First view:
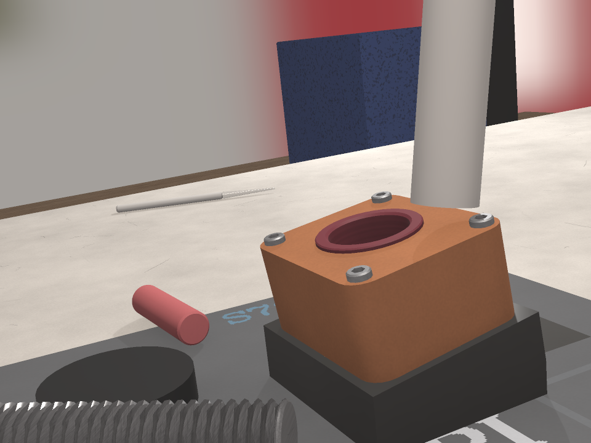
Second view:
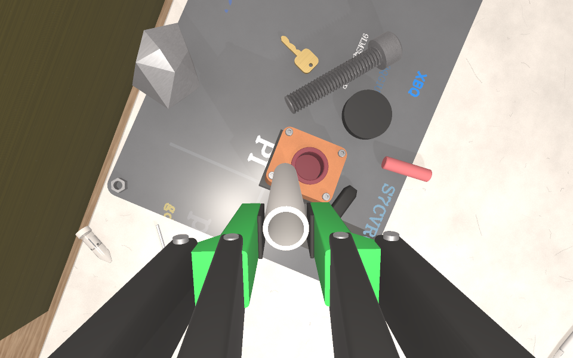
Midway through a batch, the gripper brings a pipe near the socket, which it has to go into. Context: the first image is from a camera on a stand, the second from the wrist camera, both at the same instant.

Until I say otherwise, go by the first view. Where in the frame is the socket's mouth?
(368, 227)
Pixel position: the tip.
(444, 203)
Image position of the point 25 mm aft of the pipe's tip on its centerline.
(450, 115)
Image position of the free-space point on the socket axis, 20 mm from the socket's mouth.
(354, 164)
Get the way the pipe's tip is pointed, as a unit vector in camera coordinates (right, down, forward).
[-0.04, 0.99, 0.14]
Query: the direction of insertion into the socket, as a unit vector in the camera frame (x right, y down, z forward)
[0.23, 0.93, 0.29]
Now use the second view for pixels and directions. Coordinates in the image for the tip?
(285, 174)
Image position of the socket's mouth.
(310, 165)
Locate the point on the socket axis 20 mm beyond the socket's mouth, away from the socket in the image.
(314, 161)
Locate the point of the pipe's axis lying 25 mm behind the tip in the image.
(285, 179)
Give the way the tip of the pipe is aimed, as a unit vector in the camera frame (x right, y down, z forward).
[-0.01, -0.18, 0.98]
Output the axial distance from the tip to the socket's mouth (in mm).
4.6
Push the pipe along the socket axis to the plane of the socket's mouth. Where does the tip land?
(284, 175)
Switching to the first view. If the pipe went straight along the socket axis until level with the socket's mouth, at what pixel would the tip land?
(447, 219)
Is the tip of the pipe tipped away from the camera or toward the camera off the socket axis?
Toward
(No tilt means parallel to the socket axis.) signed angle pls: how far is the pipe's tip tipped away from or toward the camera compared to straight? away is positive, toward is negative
-11°
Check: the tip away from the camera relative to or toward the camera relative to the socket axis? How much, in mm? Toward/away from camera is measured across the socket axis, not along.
6.3 mm toward
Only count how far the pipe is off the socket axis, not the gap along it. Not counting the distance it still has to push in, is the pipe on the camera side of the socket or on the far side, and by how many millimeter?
On the camera side, 6.3 mm.
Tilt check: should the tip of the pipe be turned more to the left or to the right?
right
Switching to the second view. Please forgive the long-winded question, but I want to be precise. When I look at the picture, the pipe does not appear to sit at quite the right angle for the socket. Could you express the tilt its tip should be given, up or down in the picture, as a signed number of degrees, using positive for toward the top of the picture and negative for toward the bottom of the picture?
-17°
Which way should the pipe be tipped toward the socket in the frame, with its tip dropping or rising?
dropping
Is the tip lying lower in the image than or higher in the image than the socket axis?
Lower
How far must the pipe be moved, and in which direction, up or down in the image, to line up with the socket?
8.8 mm up
